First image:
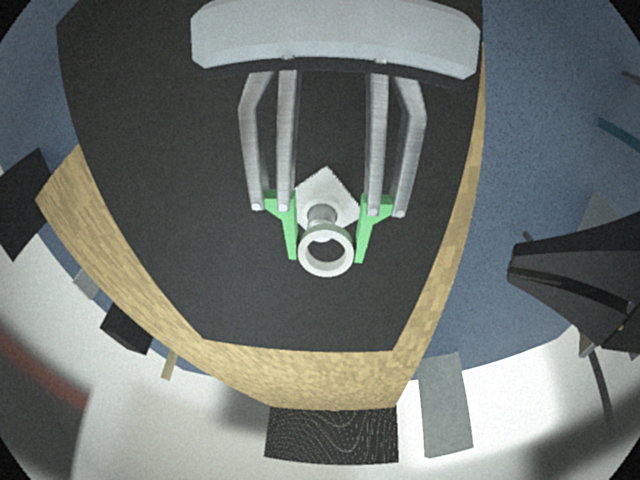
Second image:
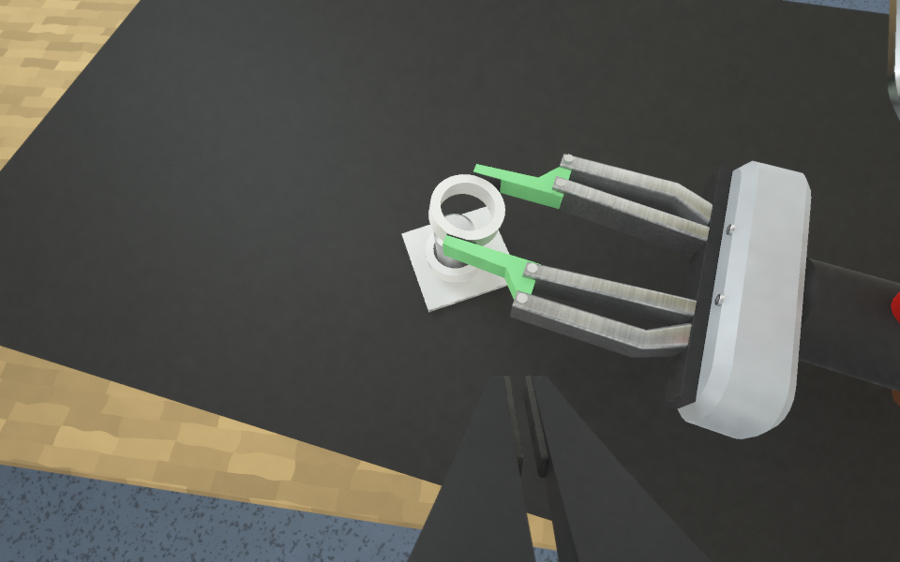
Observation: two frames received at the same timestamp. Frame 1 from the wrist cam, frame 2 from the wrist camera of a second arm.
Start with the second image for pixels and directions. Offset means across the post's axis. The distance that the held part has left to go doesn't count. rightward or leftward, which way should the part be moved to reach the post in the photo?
leftward
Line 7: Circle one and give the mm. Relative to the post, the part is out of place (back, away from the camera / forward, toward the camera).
Forward, toward the camera, 8.0 mm
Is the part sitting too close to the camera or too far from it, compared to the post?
Too close
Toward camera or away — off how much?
8.0 mm toward the camera.
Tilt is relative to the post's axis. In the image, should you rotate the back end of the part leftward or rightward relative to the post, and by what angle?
Leftward, 10°
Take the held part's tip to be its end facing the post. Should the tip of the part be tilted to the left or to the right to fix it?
The tip should be tilted to the right.
